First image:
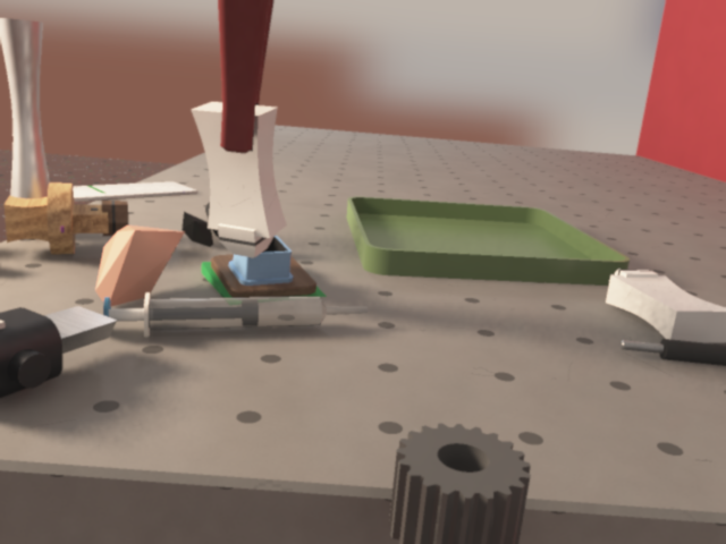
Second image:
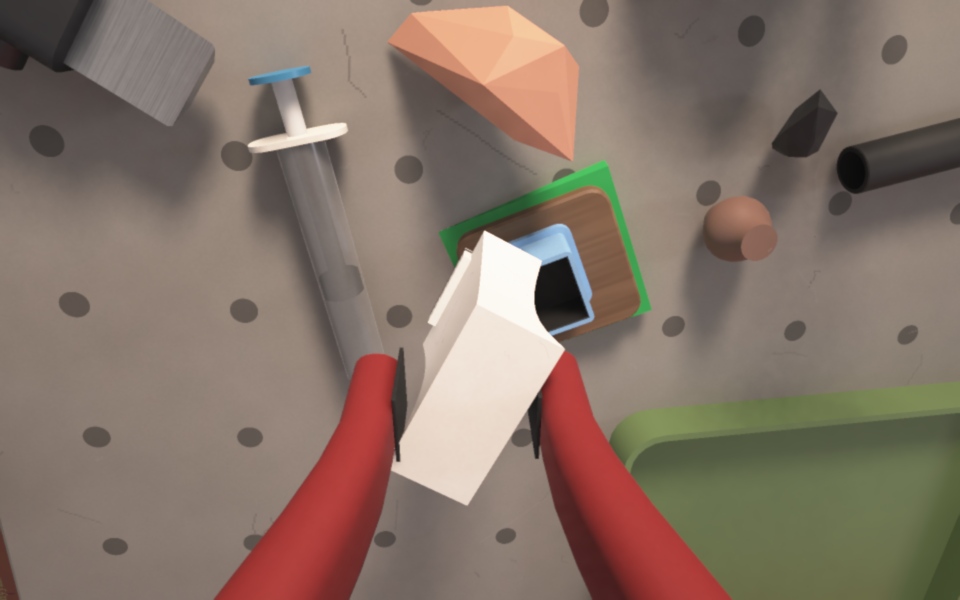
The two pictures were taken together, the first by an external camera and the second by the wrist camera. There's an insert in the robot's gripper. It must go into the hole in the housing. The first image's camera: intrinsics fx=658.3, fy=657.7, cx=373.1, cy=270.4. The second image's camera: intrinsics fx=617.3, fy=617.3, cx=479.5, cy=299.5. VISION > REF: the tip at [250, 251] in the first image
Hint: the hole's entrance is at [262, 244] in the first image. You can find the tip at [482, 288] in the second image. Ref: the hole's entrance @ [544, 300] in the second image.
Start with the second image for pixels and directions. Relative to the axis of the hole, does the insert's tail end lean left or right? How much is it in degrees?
left, 2 degrees
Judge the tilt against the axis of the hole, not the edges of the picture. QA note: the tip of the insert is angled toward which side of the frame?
Right
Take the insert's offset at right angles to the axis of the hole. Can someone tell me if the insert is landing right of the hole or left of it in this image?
It's landing left of it.
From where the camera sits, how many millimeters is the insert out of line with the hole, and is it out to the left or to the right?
15.7 mm, to the left
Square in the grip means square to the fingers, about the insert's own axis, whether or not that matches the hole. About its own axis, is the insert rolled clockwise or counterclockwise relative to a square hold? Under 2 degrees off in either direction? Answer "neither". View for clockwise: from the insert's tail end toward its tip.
clockwise
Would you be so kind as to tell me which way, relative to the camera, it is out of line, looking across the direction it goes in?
Toward the camera
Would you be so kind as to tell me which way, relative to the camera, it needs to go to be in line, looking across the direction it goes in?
Away from the camera
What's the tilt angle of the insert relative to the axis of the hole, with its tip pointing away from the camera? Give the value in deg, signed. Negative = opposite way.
+10
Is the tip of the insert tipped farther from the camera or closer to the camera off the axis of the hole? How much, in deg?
farther, 10 degrees
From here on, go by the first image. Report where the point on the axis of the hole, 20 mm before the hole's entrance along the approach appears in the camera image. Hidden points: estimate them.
[265, 205]
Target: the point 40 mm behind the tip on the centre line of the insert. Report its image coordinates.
[241, 169]
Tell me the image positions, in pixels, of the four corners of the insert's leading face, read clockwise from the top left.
[233, 254], [246, 244], [266, 248], [254, 258]
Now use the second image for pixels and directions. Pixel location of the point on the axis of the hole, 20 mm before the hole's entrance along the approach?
[554, 338]
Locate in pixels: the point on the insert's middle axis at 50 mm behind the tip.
[475, 367]
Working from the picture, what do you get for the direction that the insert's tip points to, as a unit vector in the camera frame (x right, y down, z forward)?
[0.03, -0.31, 0.95]
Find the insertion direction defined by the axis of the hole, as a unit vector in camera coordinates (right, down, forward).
[-0.04, -0.46, 0.89]
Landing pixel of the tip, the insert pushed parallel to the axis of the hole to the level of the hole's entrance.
[481, 284]
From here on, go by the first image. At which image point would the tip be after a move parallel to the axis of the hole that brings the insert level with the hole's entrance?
[249, 256]
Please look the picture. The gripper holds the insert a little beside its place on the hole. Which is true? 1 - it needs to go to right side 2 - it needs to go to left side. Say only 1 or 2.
1
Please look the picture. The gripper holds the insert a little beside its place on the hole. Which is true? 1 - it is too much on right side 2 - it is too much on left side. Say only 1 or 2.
2
